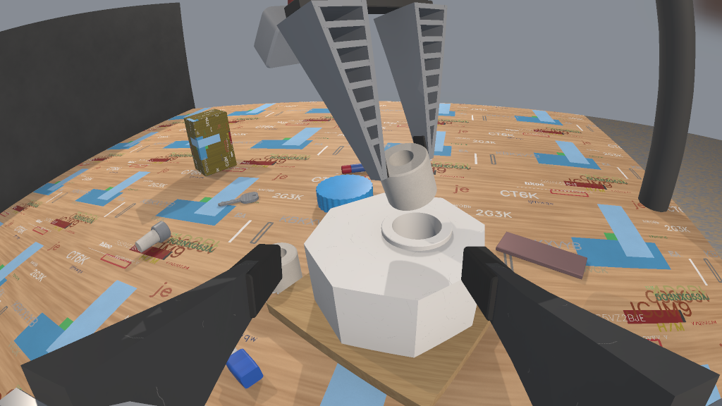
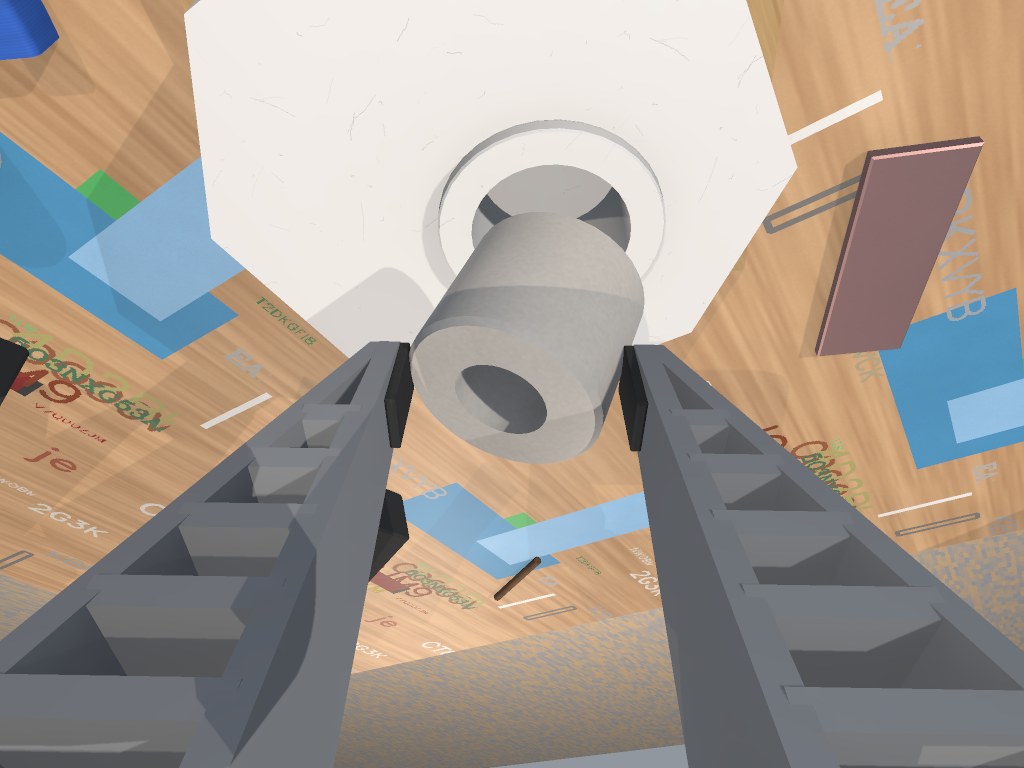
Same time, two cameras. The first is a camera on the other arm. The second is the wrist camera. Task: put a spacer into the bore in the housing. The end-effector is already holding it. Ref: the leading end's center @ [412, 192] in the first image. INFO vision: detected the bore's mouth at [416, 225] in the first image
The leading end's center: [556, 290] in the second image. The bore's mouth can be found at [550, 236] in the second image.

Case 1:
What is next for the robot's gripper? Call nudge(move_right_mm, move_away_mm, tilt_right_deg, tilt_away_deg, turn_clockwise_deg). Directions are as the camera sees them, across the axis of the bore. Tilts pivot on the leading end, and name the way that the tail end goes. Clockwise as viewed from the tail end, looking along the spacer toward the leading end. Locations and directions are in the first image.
nudge(3.3, -3.0, 13, 15, 0)
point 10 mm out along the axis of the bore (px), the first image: [417, 210]
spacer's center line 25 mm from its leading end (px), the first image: [401, 158]
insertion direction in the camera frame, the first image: [0.05, 0.88, 0.47]
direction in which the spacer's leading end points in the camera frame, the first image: [0.31, 0.71, 0.63]
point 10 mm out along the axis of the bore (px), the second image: [552, 270]
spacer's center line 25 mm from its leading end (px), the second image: [501, 397]
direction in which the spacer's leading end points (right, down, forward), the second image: [0.35, -0.70, 0.62]
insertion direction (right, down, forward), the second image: [0.01, -0.76, 0.65]
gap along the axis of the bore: 20.5 mm
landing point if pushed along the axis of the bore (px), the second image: [552, 216]
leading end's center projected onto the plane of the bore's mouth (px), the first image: [411, 222]
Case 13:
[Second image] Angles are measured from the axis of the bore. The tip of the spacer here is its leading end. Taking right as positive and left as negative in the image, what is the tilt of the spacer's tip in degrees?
19.5°
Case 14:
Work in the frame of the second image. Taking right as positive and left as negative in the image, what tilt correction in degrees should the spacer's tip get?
-19.5°
